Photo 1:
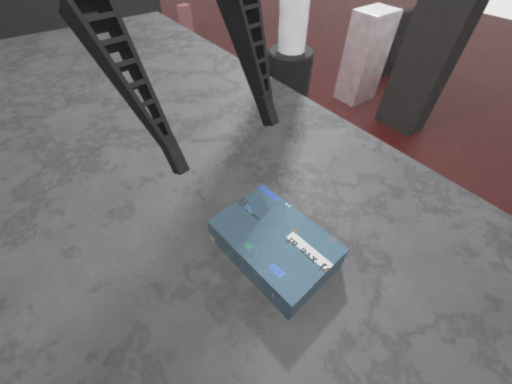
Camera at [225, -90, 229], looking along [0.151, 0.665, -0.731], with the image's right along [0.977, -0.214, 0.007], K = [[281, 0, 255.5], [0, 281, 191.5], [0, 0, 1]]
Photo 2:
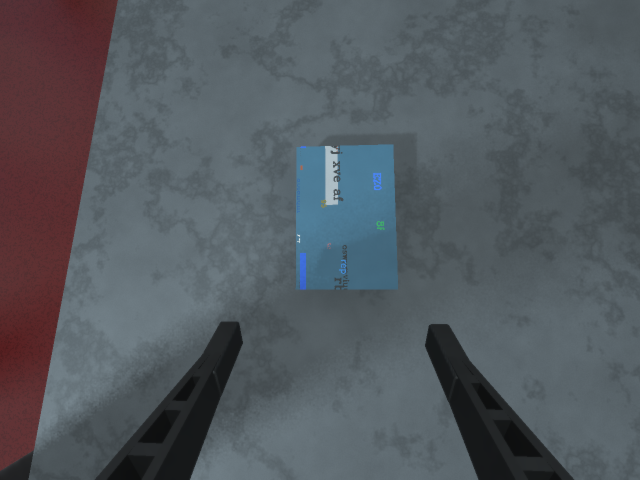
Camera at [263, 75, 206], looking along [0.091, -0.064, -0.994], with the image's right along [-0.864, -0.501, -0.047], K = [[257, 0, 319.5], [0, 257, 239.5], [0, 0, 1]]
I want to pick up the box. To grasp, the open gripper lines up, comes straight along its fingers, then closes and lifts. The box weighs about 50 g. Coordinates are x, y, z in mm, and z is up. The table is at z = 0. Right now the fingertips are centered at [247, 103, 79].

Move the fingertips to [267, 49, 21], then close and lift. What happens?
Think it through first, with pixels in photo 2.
Open fingertips: [284, 231] and [406, 230]
Their height above the table: 21 mm
Way in: clear.
The fingers overlap it by 12 mm from their tips.
Width at the pads: 68 mm
Once gripped, the pads press on it head-on.
Weight: about 50 g
Center of mass: [344, 219]
The pads can hold that.
Answer: It's held firmly, and lifts cleanly.
